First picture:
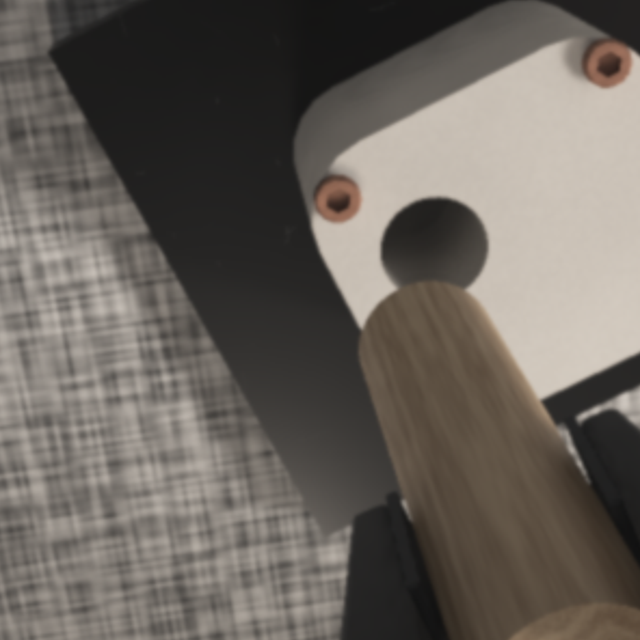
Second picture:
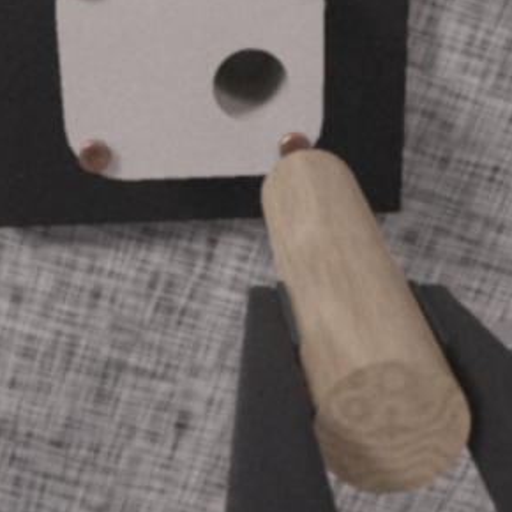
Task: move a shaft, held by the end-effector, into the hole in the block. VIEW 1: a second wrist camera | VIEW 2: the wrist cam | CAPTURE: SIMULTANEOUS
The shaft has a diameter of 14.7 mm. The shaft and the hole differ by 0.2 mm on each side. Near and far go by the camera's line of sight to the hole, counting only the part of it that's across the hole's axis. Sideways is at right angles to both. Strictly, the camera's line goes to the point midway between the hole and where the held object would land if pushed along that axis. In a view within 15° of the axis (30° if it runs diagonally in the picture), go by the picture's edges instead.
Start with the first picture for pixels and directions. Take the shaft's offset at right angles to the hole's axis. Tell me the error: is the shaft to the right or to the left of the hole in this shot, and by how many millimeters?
To the left, 5.8 millimeters
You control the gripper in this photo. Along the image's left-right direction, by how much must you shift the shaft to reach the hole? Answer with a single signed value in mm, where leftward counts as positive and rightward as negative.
-5.8 mm
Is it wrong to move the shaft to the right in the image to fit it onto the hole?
No
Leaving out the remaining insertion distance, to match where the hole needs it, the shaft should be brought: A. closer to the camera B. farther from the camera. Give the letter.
B
